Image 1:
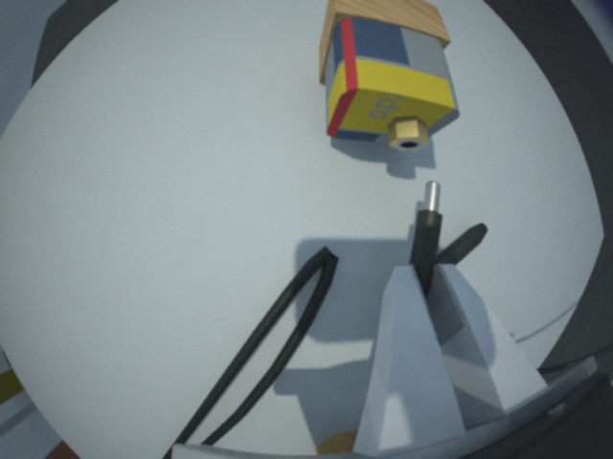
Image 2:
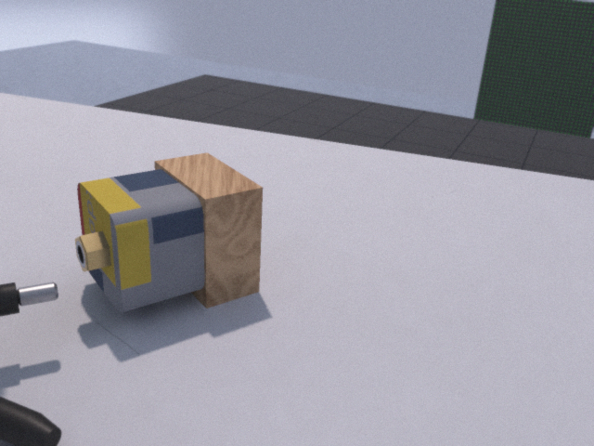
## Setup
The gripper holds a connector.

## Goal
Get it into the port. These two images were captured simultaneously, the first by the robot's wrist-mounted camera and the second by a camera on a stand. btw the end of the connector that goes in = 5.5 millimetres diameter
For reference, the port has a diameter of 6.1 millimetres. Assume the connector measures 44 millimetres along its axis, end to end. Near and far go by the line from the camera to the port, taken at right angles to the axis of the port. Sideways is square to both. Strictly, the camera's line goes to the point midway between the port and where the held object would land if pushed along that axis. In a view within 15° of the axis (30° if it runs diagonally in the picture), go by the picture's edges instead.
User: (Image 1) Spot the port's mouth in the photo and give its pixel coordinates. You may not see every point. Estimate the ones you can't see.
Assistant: [408, 144]
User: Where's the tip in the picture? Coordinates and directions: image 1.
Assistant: [433, 182]
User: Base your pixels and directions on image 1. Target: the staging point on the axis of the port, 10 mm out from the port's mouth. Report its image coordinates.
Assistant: [411, 174]
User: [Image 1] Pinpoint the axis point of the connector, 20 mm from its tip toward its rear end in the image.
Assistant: [426, 240]
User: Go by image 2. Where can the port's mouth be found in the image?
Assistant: [80, 254]
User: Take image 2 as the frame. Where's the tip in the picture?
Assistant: [57, 290]
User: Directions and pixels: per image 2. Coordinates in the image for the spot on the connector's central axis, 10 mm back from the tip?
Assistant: [21, 296]
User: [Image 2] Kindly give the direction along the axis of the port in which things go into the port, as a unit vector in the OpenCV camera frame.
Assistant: [0.81, -0.21, 0.54]
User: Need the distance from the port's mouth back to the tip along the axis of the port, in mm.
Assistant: 10.8 mm
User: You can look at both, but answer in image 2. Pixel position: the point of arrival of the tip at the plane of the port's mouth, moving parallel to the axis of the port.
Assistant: [93, 281]
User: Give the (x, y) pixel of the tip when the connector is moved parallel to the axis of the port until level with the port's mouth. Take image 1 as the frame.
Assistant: [431, 153]
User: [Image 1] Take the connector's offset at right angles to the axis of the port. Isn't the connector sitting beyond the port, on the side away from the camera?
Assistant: Yes
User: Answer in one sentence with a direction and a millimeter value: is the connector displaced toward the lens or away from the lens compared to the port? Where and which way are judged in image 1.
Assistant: It is displaced 9.3 mm away from the lens.
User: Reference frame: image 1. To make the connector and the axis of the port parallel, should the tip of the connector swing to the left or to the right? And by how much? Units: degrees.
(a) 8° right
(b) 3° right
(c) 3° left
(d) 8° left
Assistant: d
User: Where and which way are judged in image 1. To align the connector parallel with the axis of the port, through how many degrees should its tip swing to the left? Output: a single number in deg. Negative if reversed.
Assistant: 8
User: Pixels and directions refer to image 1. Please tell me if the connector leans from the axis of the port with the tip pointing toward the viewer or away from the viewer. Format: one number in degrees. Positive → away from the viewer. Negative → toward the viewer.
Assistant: 5
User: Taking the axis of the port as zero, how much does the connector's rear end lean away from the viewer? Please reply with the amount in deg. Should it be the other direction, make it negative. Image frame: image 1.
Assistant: -5
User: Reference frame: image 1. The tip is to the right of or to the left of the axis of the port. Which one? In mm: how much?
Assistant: Right, 7.5 mm
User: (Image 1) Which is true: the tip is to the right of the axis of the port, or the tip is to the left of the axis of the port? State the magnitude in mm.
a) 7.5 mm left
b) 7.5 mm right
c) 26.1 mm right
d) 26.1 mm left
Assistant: b
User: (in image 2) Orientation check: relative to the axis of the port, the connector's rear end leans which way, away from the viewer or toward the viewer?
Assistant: Away
